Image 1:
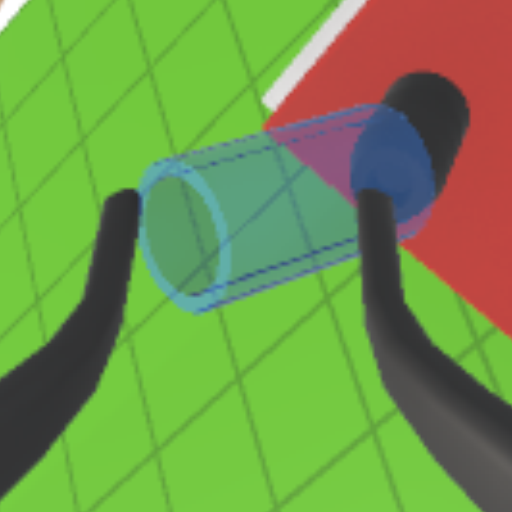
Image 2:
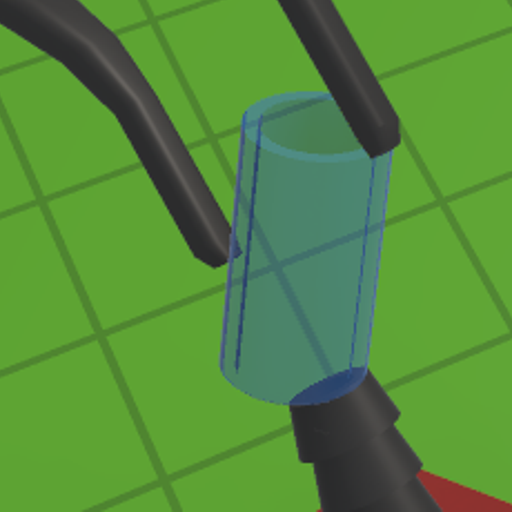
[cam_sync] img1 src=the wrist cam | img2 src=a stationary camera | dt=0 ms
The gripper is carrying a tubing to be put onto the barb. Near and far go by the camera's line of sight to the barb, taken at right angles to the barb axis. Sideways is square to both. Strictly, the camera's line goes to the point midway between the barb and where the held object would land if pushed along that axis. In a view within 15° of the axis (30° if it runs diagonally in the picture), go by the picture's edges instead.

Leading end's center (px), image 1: [385, 170]
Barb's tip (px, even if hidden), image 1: [389, 185]
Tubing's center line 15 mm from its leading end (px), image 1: [276, 205]
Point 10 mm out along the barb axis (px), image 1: [370, 222]
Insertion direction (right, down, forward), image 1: [0.25, -0.21, 0.95]
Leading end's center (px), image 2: [293, 365]
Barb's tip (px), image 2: [328, 386]
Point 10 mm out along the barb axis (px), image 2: [289, 296]
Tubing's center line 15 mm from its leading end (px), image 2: [307, 233]
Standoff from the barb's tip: 3.9 mm
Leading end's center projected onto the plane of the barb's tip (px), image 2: [309, 401]
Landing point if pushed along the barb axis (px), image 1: [392, 157]

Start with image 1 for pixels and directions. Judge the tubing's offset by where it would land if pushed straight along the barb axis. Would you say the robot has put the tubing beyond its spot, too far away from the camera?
No

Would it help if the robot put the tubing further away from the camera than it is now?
Yes

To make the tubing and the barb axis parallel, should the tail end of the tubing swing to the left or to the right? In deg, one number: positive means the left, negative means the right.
-31

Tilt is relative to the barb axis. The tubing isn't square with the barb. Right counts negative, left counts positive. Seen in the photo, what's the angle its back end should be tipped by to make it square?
-31°
